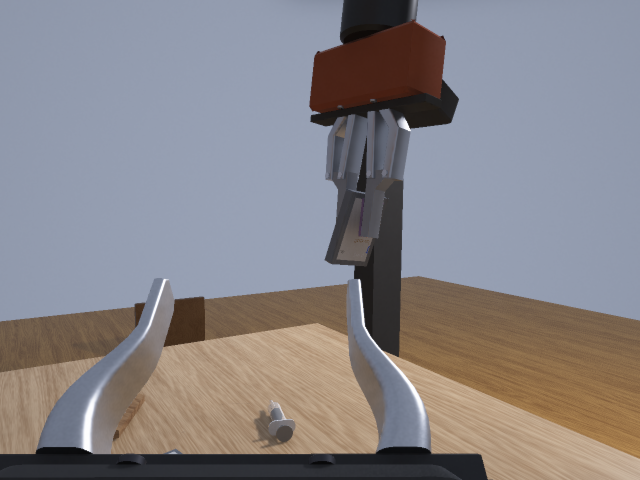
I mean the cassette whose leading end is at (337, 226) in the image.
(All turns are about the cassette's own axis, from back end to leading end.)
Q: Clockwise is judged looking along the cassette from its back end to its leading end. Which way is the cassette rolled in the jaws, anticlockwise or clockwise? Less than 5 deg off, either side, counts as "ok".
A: anticlockwise
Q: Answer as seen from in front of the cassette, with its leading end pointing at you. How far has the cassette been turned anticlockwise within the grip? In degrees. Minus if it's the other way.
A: -16
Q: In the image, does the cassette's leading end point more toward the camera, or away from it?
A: toward
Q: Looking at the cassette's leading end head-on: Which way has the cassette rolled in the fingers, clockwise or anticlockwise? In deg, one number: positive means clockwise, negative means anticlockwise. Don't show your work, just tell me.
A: +16
